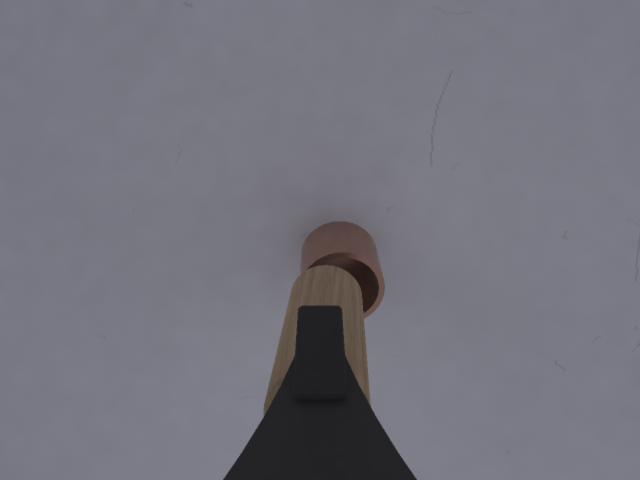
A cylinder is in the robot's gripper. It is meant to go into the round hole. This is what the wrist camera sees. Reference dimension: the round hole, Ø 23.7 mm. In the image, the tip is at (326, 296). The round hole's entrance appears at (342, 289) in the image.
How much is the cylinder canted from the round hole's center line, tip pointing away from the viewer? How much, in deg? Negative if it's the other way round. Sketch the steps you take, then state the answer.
Tip at (326, 296)
10 mm back along its center line: (325, 310)
If it were straight, that would be at (327, 315)
The difference has a component of 4.4 px toward the viewer
At about 2.79 px/mm, that's 4.4 / 2.79 = 1.6 mm
Its tail end leans asin(1.6 / 10) = 9° that way, so its tip points away from the viewer
Answer: 9
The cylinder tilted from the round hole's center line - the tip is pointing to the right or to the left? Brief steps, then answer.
Tip at (326, 296)
10 mm back along its center line: (325, 310)
If it were straight, that would be at (327, 315)
The difference has a component of 1.6 px to the left
At about 3.38 px/mm, that's 1.6 / 3.38 = 0.5 mm
Its tail end leans asin(0.5 / 10) = 3° that way, so its tip points to the right
Answer: right
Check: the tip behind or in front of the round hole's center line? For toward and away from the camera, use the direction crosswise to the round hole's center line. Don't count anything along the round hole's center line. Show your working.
Tip at (326, 296), round hole at (342, 289)
Gap along the axis ≈ 5.5 mm
Pushed straight in, it lands at (325, 287)
Its miss has a component of 3.6 px toward the viewer
Scale that way ≈ 2.62 px/mm
Offset = 3.6 / 2.62 = 1.4 mm
Answer: in front
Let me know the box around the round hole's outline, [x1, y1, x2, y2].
[306, 257, 378, 319]
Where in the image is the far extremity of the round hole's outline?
(344, 319)
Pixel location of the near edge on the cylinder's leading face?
(324, 268)
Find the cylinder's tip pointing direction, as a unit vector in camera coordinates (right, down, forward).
[0.04, -0.31, 0.95]
